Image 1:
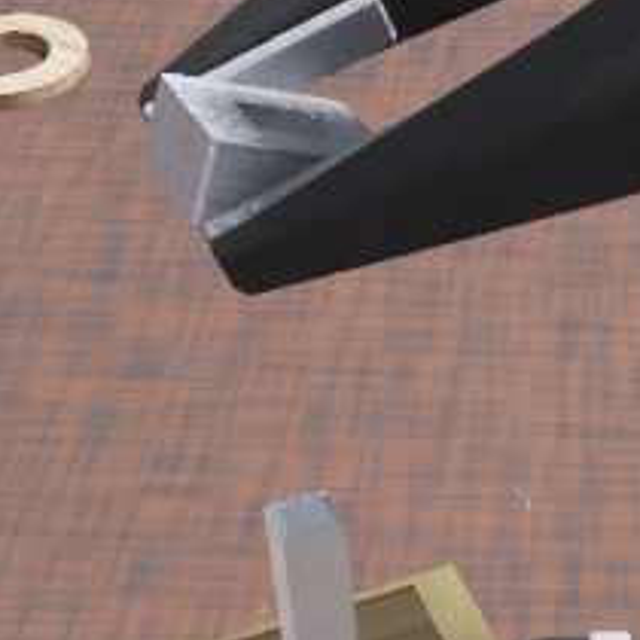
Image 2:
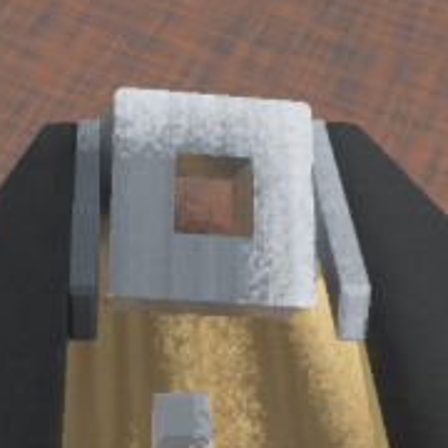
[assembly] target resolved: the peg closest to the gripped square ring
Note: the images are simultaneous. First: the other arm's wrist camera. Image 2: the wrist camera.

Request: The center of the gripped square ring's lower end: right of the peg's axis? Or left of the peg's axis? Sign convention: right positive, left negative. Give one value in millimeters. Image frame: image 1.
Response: -0.5
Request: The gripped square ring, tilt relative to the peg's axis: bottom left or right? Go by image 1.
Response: Left
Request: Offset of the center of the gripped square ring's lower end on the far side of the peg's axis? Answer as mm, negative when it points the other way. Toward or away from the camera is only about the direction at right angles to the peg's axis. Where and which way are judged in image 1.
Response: -0.2
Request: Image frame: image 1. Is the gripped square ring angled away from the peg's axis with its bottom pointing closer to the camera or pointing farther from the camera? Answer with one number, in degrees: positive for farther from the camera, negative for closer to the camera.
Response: -15
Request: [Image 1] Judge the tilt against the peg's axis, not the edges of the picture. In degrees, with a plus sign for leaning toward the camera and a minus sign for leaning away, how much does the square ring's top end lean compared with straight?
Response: -15°
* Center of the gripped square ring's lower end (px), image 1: (260, 203)
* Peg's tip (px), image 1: (303, 510)
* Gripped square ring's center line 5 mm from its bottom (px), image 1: (272, 156)
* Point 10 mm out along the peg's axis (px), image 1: (295, 442)
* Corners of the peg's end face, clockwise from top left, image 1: (274, 503), (317, 490), (332, 518), (288, 531)
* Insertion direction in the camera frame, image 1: [-0.02, 0.79, 0.61]
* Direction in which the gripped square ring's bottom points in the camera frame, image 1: [-0.30, 0.91, 0.31]
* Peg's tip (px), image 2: (182, 415)
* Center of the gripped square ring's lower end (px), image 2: (194, 214)
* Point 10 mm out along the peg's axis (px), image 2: (185, 375)
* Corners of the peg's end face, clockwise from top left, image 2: (161, 397), (201, 396), (204, 435), (163, 436)
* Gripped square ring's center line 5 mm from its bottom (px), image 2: (205, 203)
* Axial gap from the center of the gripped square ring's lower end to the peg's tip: 41.4 mm
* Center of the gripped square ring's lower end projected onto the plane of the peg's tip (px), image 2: (181, 411)
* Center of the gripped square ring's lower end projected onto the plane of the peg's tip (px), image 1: (298, 512)
